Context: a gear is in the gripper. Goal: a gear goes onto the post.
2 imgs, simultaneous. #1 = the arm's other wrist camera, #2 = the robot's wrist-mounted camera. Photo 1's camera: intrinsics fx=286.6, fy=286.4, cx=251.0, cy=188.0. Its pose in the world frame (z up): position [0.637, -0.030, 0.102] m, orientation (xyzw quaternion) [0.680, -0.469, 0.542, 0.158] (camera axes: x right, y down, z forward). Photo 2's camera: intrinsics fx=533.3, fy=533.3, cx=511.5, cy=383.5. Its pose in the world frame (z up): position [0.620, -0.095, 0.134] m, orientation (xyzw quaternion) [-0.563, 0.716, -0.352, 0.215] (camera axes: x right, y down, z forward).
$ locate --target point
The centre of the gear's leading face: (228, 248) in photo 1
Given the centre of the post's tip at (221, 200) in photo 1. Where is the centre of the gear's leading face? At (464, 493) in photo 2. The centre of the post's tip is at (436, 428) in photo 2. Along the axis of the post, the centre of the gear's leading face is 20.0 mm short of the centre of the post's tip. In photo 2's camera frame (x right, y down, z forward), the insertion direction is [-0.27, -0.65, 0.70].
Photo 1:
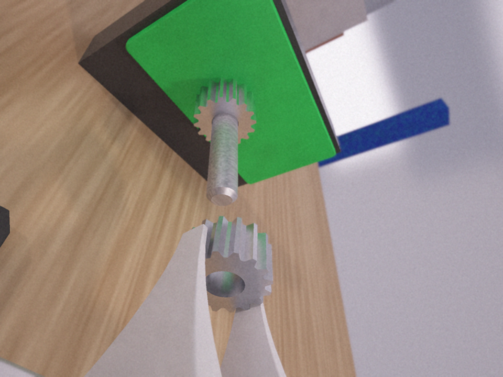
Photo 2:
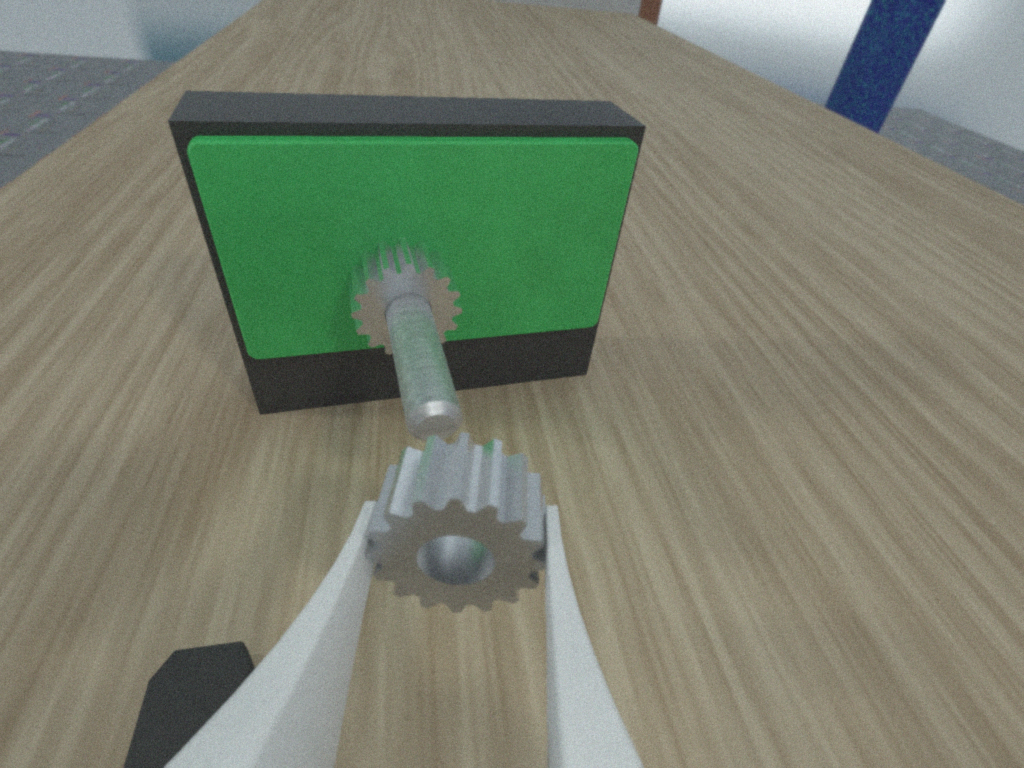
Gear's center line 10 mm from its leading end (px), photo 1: (225, 271)
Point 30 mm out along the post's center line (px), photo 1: (218, 276)
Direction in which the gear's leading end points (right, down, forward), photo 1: [0.03, -0.58, 0.82]
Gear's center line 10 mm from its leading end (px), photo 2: (459, 536)
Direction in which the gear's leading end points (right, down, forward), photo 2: [0.03, -0.58, 0.82]
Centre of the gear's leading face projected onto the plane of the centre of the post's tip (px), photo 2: (445, 419)
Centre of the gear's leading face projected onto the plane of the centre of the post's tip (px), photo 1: (229, 200)
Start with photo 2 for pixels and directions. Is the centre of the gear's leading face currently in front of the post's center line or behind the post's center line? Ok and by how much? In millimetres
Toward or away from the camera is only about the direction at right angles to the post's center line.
In front, 2.1 mm
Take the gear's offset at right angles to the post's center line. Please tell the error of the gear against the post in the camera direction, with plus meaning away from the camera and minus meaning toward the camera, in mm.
-2.1 mm
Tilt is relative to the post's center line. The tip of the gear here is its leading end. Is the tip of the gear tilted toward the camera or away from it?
away
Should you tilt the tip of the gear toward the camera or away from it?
toward
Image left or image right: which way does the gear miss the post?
Image right
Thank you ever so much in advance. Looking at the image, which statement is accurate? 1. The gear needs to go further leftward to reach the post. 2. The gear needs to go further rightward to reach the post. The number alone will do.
1
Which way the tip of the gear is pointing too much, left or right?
It points too much to the right.
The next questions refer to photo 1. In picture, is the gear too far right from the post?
Yes
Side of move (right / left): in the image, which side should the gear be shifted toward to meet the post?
Left
